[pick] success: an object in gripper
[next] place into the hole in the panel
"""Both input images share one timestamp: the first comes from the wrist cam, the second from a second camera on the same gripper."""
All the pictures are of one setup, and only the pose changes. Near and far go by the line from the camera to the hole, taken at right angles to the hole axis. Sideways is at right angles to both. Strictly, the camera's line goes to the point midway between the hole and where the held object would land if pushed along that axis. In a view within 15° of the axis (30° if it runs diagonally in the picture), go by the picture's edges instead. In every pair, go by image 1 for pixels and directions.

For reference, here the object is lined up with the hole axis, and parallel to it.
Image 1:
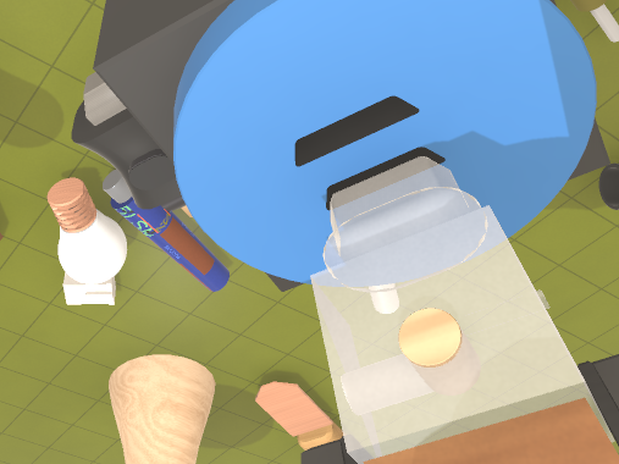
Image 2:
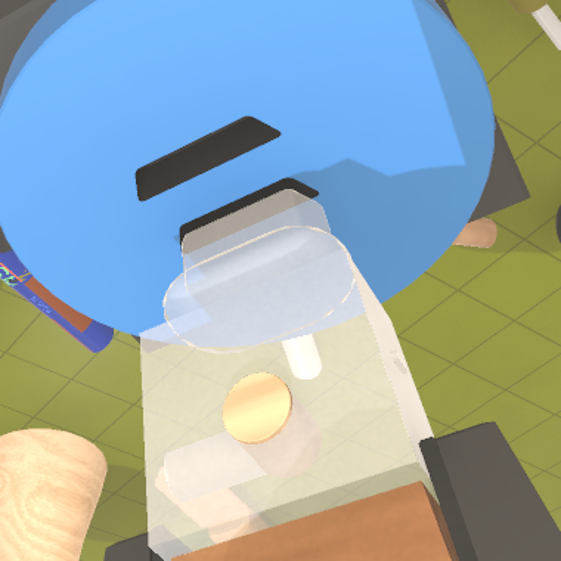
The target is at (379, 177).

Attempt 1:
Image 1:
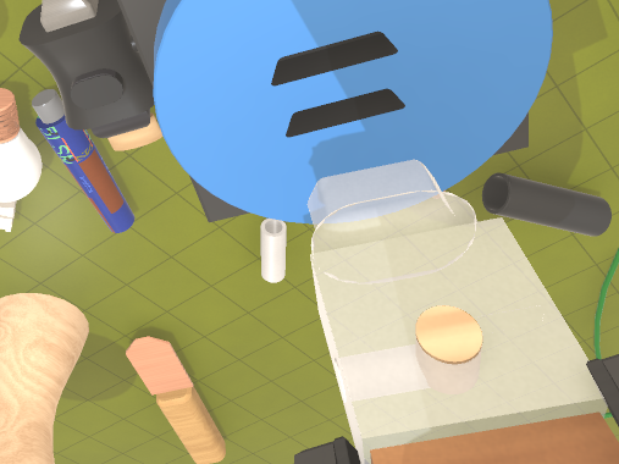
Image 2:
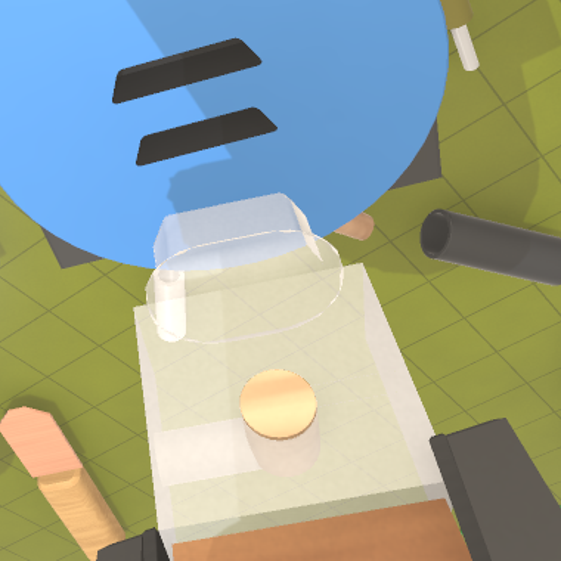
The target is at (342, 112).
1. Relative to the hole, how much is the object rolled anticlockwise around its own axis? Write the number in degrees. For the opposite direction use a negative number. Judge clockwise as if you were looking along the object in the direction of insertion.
-5

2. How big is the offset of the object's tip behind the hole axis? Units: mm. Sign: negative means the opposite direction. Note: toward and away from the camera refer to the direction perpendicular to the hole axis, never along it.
5.7

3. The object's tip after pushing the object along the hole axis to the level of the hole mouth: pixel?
(349, 130)

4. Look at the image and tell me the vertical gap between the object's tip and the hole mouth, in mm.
15.2

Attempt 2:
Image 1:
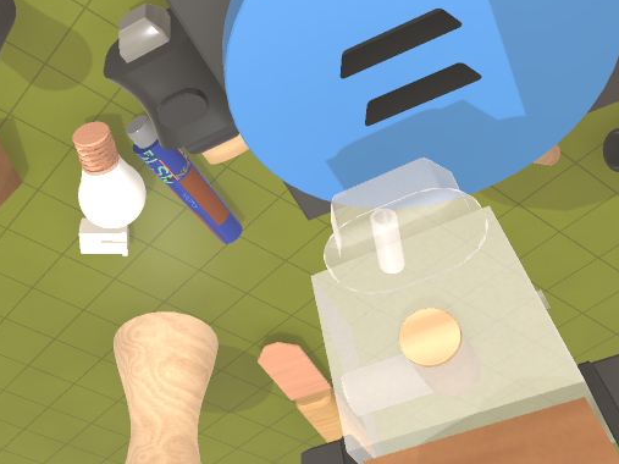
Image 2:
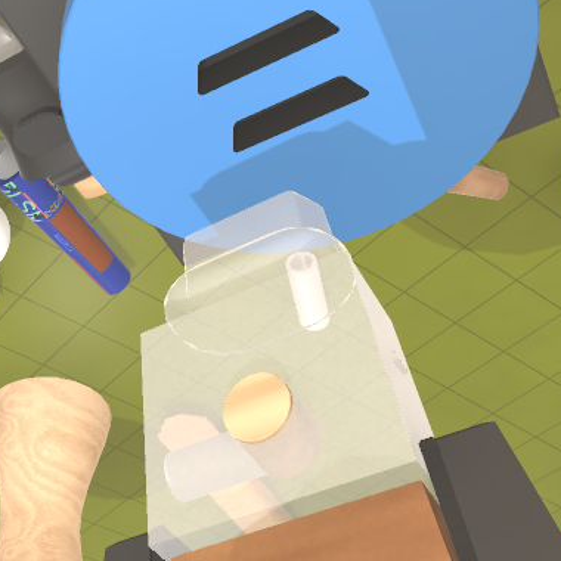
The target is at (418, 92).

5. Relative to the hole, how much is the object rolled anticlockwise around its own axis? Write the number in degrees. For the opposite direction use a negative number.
3

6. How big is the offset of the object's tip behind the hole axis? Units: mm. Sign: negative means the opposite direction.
4.3

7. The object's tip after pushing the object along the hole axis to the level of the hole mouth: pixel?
(362, 131)

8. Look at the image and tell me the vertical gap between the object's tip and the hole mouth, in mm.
17.9

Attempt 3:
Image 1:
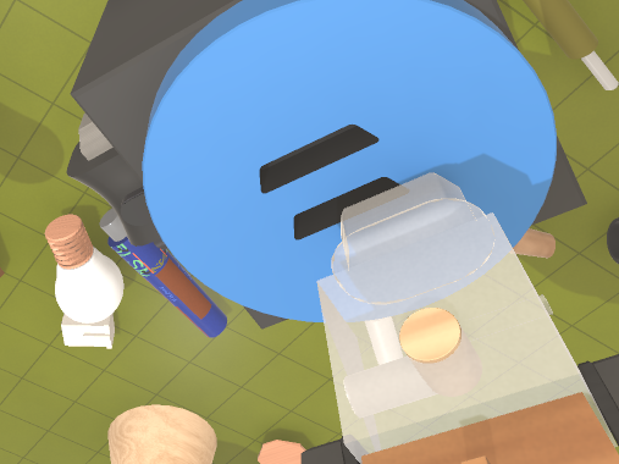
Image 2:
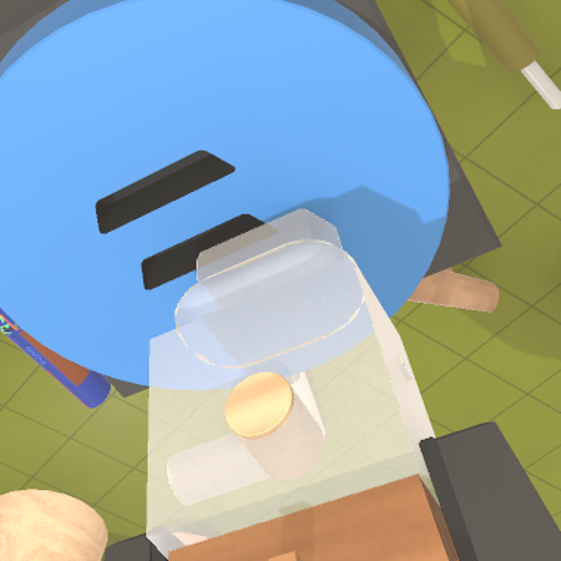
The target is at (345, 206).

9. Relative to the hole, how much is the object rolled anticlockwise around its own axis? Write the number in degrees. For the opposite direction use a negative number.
-1

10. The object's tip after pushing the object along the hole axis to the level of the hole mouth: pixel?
(392, 200)

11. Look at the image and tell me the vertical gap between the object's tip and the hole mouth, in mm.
0.2

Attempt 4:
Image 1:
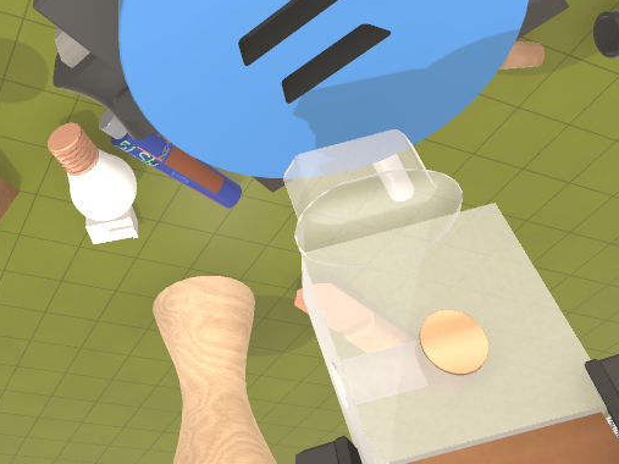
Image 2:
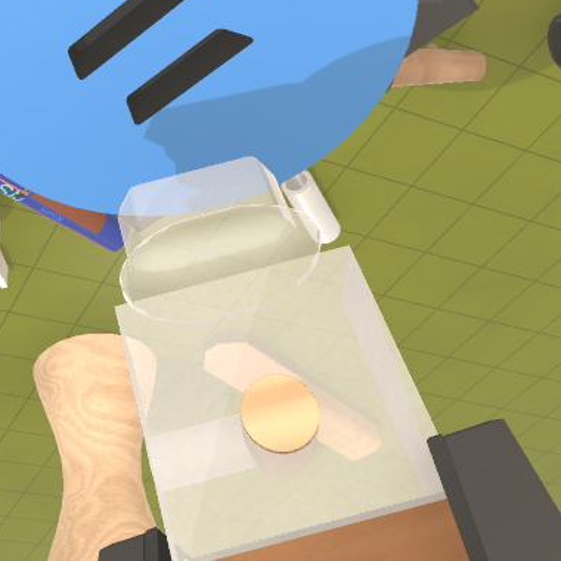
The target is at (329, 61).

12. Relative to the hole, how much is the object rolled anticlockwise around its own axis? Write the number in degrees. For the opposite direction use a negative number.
-32

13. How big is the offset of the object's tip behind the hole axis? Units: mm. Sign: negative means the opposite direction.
5.5

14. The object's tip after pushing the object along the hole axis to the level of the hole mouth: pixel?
(321, 86)

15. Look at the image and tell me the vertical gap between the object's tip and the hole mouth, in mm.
19.3
